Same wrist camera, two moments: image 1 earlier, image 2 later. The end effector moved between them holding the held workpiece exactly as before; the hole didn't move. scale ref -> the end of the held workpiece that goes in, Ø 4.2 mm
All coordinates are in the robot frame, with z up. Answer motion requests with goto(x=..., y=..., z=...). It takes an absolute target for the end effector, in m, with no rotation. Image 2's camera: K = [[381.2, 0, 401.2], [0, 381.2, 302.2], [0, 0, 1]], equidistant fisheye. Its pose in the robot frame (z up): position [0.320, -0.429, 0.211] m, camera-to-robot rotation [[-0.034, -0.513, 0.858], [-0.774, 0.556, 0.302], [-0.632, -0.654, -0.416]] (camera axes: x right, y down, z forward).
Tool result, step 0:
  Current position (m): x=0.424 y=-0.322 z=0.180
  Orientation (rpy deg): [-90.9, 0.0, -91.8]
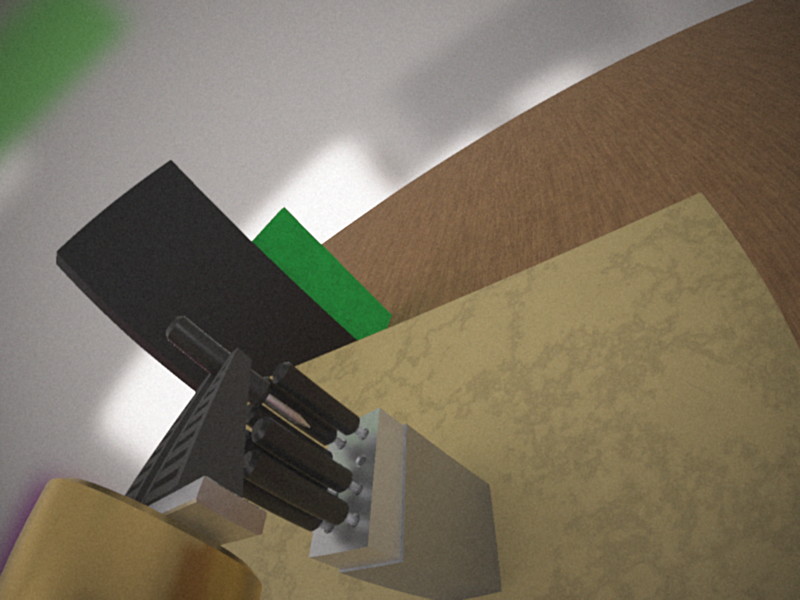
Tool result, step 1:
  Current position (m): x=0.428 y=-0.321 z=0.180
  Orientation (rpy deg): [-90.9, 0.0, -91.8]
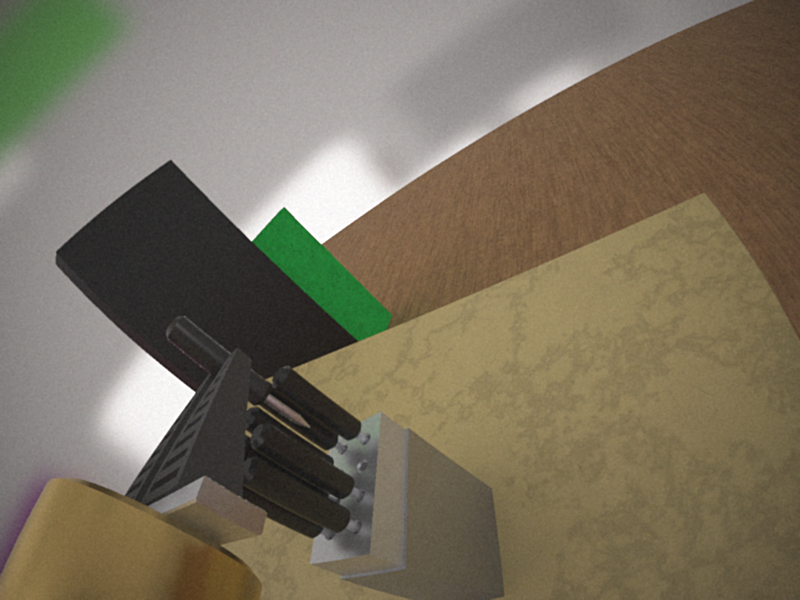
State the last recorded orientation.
[-90.9, 0.0, -91.8]
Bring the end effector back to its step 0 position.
goto(x=0.424, y=-0.322, z=0.180)
